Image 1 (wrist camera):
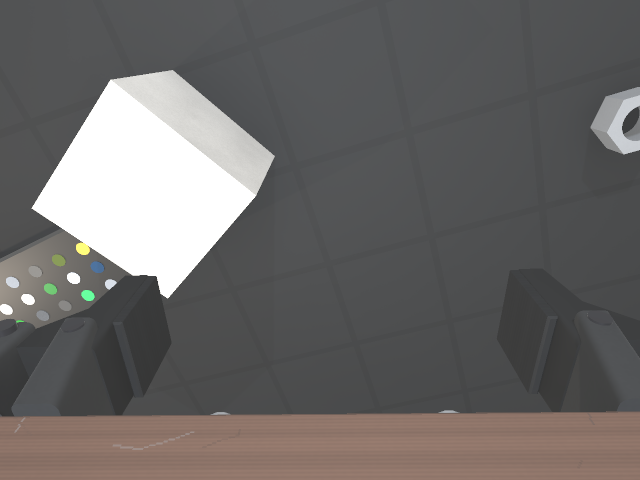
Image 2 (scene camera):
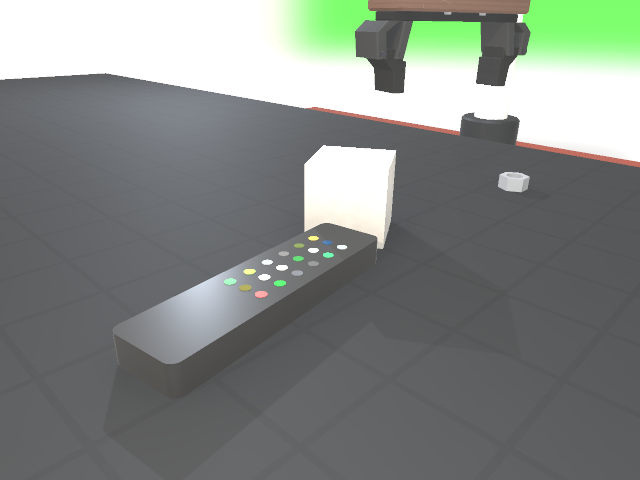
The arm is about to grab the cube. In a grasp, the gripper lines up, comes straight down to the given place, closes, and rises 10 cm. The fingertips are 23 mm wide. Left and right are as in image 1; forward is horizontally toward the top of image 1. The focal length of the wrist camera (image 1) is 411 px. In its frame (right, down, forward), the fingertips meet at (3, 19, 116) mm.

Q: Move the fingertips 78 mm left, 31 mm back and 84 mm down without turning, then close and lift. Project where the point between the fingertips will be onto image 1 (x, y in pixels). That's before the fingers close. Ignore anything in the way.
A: (172, 260)

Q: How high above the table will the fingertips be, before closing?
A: 28 mm

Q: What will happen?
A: It slips out of the fingers as they lift.

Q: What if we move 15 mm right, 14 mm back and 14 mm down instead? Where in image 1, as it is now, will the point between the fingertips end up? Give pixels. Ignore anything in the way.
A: (375, 319)

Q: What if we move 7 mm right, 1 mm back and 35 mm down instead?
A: (351, 253)

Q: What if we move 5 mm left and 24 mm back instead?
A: (315, 371)

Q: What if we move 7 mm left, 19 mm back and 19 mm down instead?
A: (310, 321)
